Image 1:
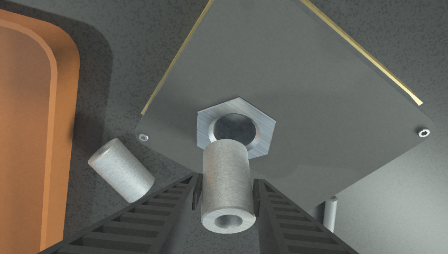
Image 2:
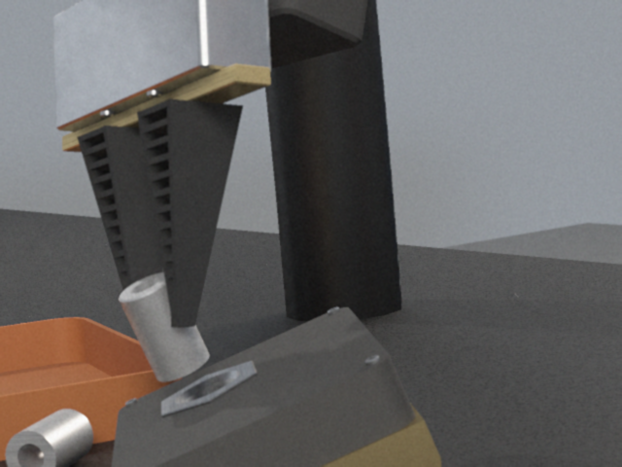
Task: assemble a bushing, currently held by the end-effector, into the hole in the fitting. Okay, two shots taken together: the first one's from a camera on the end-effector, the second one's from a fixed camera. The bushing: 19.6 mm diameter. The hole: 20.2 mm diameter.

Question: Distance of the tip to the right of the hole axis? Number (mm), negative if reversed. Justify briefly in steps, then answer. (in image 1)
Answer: Tip at (225, 154), hole at (234, 134)
Gap along the axis ≈ 9.9 mm
Pushed straight in, it lands at (227, 139)
Its miss has a component of 6.5 px to the left
Scale that way ≈ 2.14 px/mm
Offset = 6.5 / 2.14 = 3.0 mm
So: -3.0

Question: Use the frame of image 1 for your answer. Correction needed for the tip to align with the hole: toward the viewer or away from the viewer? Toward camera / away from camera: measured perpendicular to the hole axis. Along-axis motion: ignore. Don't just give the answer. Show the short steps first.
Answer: Image 1: tip at (225, 154), hole at (234, 134)
Image 2: tip at (183, 366), hole at (207, 386)
Let g be the gap along the axis, d the offset away from image 1's camera, and s the offset to the right in image 1
s ≈ -3.0 mm
In image 1 it looks 9.1 mm out along the axis: 0.64 g + 0.77 d + 0.01 s = 9.1
In image 2 it looks 9.8 mm out along the axis: 0.98 g - 0.09 d - 0.18 s = 9.8
Solving: g = 9.8 mm, d = 3.7 mm
So: toward

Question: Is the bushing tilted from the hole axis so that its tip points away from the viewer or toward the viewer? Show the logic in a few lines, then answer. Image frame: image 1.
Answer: If it were straight, the bushing would be seen about 44° from end-on
It's seen about 49° from end-on
Its back end leans 49 - 44 = 5° away from the viewer, so its tip points toward the viewer
So: toward

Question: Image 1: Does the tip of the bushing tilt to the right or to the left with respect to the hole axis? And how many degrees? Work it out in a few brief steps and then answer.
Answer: Tip at (225, 154)
30 mm back along its center line: (228, 217)
If it were straight, that would be at (218, 213)
The difference has a component of 10.4 px to the right
At about 2.8 px/mm, that's 10.4 / 2.8 = 3.7 mm
Its back end leans asin(3.7 / 30) = 7° that way, so its tip points to the left
So: 7 degrees left
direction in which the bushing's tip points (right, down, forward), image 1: [-0.03, -0.68, 0.73]
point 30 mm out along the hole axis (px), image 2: (171, 307)
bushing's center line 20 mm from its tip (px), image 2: (158, 315)
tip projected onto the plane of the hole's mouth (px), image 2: (194, 392)
